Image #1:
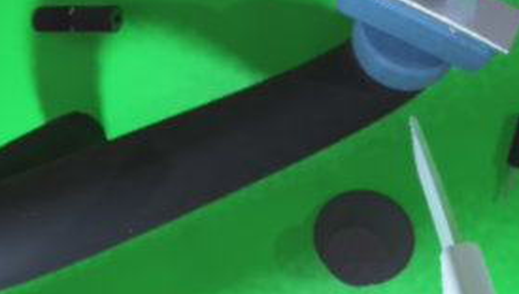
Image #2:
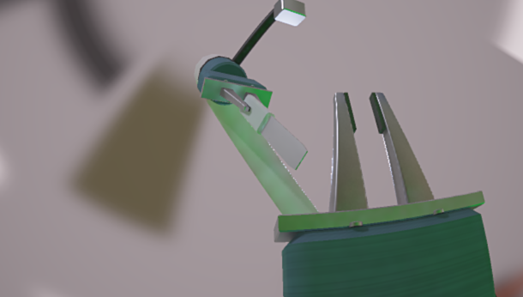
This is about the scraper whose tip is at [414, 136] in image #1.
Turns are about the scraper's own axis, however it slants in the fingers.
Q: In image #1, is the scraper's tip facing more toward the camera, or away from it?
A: Away
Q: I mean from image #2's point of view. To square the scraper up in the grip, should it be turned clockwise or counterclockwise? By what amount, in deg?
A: Counterclockwise, 14.7°
